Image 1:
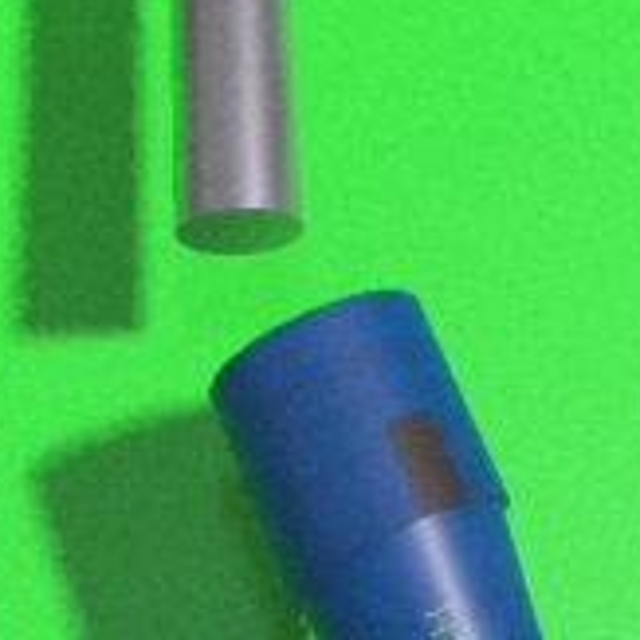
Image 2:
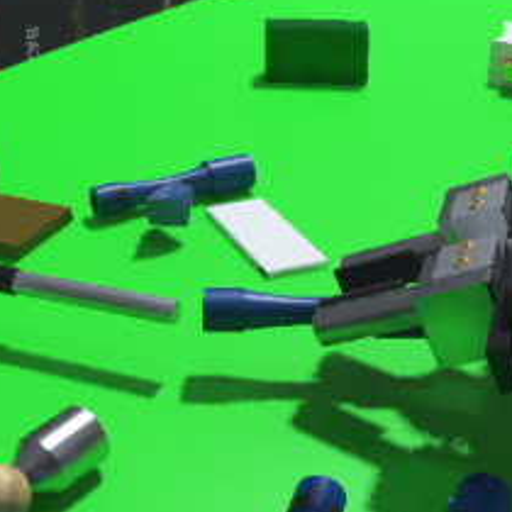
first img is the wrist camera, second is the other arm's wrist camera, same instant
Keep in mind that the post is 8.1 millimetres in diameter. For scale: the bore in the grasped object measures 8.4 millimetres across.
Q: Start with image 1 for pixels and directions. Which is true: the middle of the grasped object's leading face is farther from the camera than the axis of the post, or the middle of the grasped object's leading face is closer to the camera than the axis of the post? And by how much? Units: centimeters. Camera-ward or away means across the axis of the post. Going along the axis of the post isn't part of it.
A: 0.04 cm closer
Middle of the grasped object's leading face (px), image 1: (313, 345)
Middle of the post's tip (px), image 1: (239, 232)
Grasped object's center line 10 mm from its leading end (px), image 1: (381, 507)
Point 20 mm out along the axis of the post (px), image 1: (252, 578)
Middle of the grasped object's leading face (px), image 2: (203, 309)
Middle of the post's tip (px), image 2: (176, 312)
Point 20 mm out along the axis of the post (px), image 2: (237, 325)
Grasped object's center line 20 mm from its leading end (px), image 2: (268, 310)
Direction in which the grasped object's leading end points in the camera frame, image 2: [-0.99, -0.01, 0.14]
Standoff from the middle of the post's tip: 0.73 cm
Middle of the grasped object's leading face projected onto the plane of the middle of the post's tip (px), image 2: (181, 305)
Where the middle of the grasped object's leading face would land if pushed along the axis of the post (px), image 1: (306, 226)
